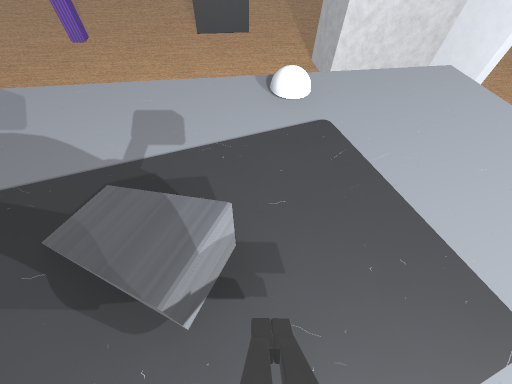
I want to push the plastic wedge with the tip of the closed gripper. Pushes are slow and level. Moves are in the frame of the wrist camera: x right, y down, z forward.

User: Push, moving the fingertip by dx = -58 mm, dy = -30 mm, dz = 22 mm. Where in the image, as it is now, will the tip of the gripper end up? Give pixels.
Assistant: (167, 250)

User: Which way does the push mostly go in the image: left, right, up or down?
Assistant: left

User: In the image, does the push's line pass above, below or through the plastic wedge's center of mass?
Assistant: Through it

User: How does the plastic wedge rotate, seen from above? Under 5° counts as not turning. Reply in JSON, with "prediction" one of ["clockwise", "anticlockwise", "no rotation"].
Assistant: {"prediction": "no rotation"}
